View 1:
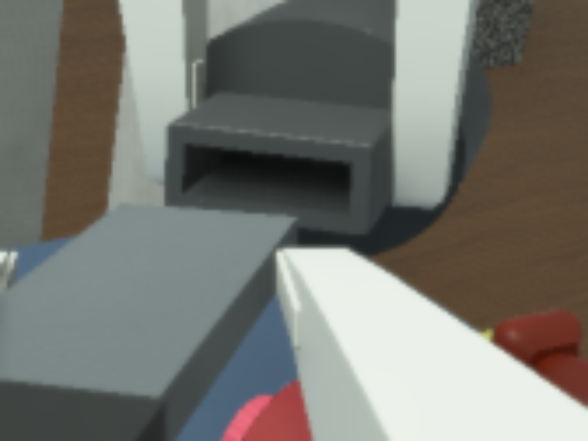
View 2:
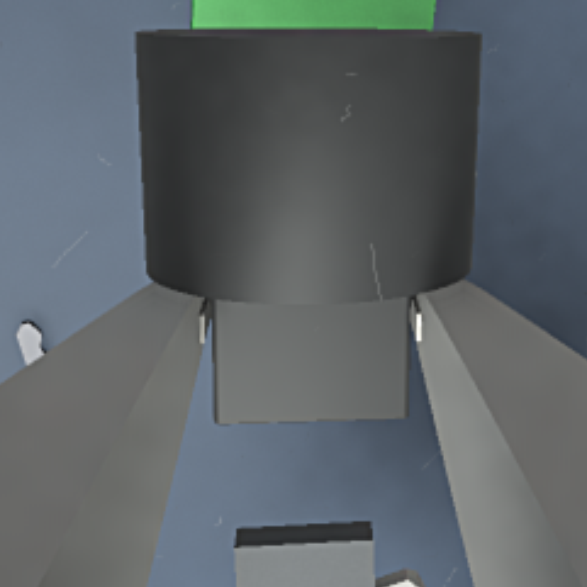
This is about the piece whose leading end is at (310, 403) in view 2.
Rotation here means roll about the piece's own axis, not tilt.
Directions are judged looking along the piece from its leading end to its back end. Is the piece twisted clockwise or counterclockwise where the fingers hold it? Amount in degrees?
2° clockwise
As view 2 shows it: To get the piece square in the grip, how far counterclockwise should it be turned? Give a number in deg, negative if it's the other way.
-2
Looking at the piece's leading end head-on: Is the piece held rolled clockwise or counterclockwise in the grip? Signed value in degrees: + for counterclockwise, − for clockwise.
-2
